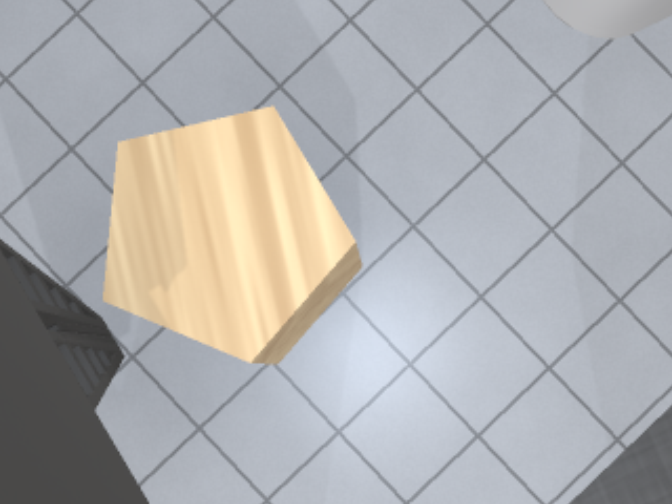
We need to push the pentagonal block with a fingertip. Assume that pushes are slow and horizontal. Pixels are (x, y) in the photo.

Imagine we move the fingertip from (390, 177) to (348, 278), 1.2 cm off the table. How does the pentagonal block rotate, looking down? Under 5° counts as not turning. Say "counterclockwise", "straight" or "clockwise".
clockwise
